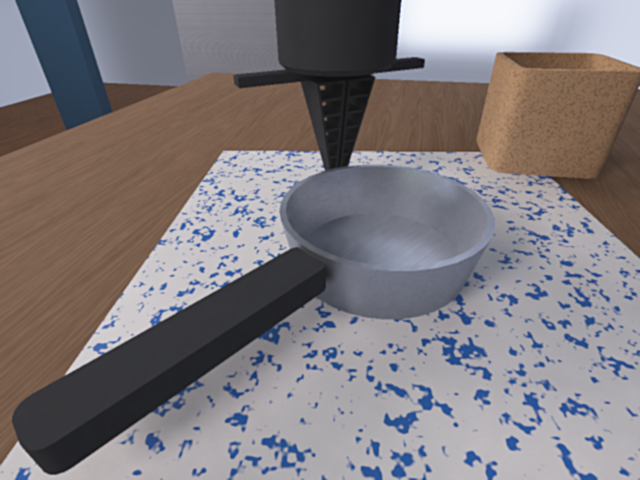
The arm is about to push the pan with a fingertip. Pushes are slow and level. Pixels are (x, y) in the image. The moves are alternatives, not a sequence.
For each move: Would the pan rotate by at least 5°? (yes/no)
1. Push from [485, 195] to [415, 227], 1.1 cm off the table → no
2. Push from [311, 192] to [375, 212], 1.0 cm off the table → yes
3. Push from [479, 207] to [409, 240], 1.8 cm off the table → yes
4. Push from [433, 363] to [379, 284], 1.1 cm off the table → no
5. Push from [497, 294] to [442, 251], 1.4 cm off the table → yes
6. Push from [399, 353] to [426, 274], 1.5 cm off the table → yes
